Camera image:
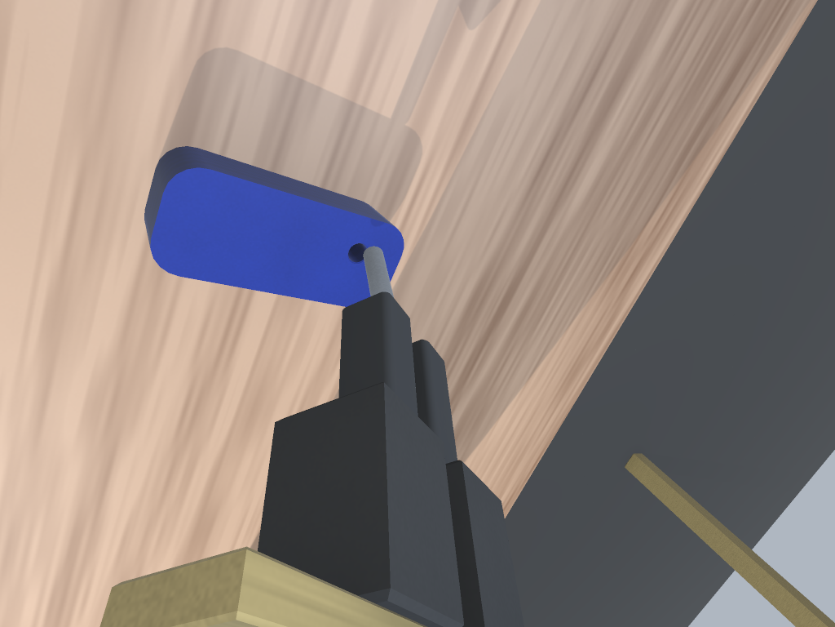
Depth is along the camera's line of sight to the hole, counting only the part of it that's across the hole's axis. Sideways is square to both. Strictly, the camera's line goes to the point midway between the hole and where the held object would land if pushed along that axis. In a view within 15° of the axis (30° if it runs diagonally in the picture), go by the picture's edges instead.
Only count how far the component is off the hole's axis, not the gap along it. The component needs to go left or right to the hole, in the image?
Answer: Left
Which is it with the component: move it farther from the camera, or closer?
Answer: Move it farther from the camera, 1 mm.
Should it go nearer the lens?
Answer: No
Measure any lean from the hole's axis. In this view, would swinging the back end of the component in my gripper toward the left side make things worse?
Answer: Yes
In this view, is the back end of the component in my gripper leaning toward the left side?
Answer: Yes
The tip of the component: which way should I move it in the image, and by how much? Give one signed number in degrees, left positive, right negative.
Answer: 17°
